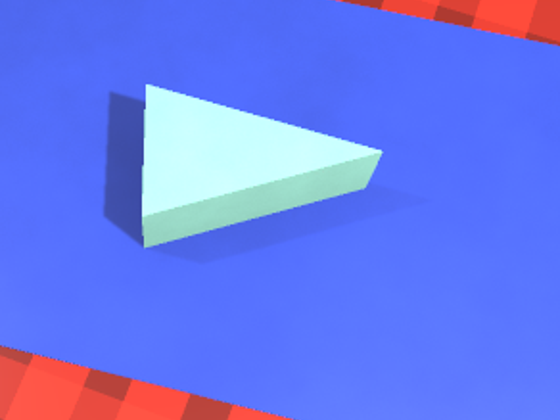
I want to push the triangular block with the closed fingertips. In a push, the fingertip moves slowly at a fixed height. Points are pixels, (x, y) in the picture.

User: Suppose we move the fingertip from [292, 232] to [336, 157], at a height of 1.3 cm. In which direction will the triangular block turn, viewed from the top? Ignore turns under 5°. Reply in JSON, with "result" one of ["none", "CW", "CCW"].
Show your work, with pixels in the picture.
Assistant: In the picture, it goes mostly up.
The center of mass is at [221, 168].
The push's line passes right of the center of mass.
Pushing up, right of the center of mass, turns it counterclockwise.
Answer: {"result": "CCW"}
